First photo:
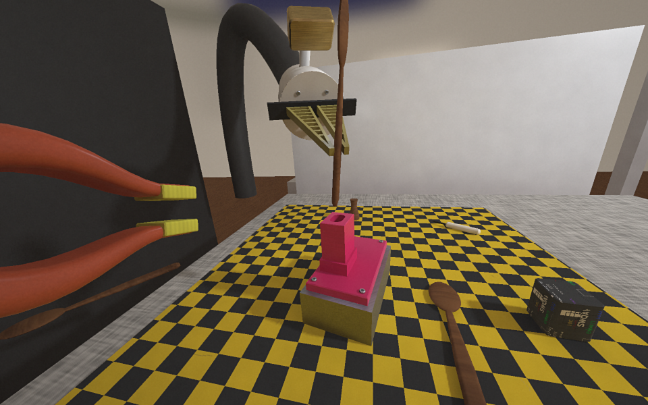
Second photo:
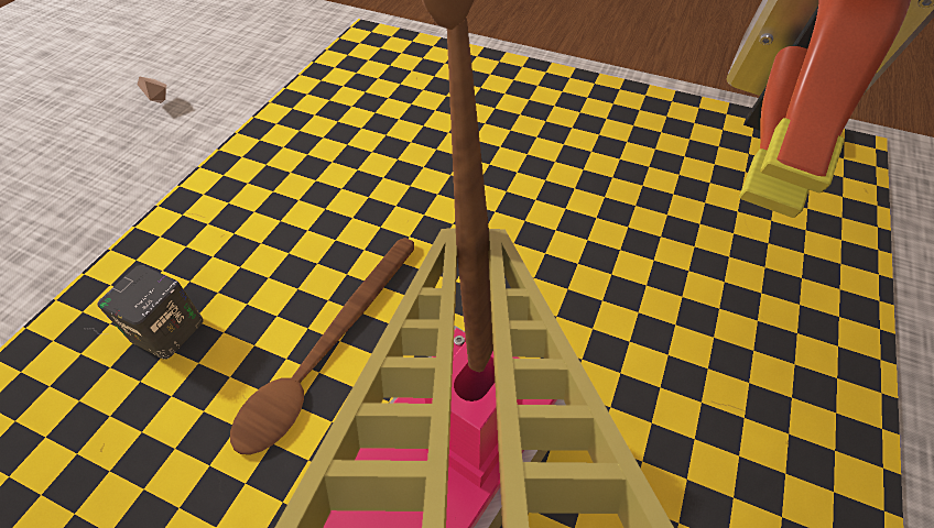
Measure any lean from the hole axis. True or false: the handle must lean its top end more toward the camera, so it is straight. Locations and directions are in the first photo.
False
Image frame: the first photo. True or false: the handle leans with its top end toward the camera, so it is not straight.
True
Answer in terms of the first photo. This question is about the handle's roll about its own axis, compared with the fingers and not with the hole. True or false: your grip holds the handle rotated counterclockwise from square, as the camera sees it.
False
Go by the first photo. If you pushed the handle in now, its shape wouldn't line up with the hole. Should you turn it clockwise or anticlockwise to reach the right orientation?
Turn it clockwise.
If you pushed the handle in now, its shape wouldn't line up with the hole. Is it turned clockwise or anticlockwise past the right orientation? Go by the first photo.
It's turned anticlockwise past it.
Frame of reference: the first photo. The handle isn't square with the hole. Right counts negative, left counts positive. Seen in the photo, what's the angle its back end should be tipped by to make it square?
5°
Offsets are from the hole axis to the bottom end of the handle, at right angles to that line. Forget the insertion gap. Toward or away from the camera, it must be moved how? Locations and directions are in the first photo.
Toward the camera
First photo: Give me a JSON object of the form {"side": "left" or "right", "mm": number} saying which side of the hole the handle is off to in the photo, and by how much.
{"side": "left", "mm": 2}
